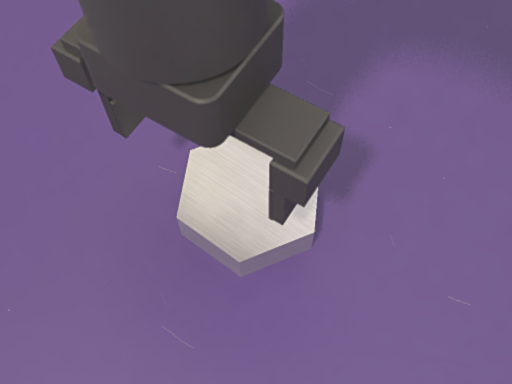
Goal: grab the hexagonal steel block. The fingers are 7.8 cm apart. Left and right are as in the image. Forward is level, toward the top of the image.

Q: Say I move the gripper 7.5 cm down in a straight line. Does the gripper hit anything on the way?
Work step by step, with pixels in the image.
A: Path of the gripper's tip: (205, 164) to (216, 231)
Height above the table: 6.3 cm to -1.3 cm
After 4.1 cm, a finger hits the hexagonal steel block at (272, 249).
Answer: Yes
